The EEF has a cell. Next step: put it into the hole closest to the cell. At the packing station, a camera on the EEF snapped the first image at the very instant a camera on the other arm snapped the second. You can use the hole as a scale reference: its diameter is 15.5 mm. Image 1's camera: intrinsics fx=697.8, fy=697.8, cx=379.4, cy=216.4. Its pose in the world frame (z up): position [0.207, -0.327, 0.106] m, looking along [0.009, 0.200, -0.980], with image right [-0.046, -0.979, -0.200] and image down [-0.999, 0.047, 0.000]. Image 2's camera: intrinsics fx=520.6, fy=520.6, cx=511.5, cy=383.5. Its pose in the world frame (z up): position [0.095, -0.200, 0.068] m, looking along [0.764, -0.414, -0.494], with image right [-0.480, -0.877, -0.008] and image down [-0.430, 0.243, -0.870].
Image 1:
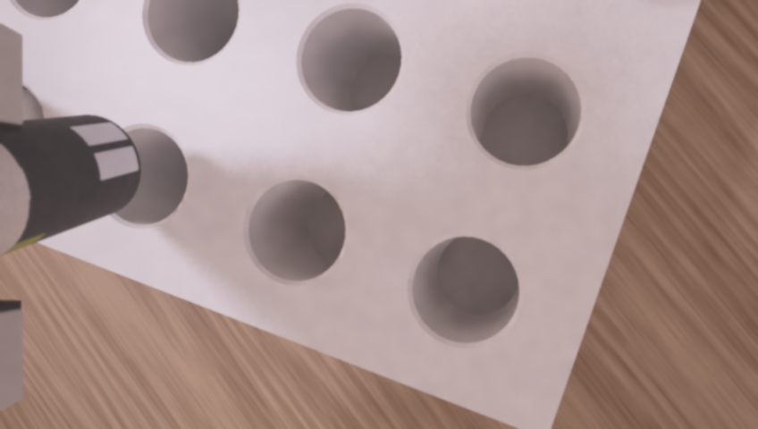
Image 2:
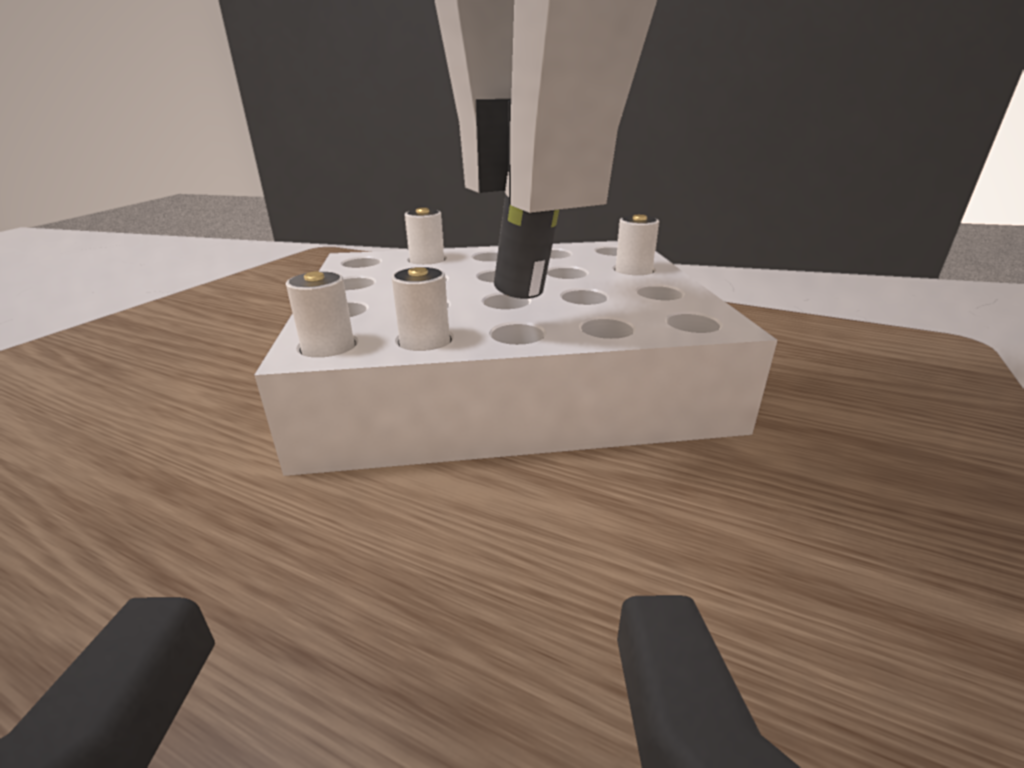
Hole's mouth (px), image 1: [141, 176]
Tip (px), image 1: [93, 165]
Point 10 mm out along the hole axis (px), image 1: [104, 172]
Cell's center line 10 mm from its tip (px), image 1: [52, 175]
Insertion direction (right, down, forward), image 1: [0.20, 0.00, 0.98]
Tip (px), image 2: [518, 287]
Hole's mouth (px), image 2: [517, 332]
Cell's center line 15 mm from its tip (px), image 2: [527, 236]
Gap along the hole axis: 13.4 mm
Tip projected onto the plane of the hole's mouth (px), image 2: [518, 331]
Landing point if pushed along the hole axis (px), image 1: [144, 171]
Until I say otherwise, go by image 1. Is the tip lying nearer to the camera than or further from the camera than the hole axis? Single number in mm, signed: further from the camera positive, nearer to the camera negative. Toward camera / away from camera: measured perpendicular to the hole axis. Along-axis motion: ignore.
-0.5
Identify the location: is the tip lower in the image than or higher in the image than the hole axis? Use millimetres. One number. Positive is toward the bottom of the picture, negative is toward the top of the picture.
-0.7
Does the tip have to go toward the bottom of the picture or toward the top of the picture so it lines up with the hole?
Down
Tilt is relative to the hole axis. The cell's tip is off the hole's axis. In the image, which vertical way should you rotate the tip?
Down
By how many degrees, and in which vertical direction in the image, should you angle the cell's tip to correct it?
11° down
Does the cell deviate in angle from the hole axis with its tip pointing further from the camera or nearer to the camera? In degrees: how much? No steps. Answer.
5 deg further
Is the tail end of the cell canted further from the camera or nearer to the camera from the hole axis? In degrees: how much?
5 deg nearer
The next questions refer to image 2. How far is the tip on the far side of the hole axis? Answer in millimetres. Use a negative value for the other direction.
0.9
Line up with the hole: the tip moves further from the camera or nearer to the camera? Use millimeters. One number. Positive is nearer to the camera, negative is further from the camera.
0.9
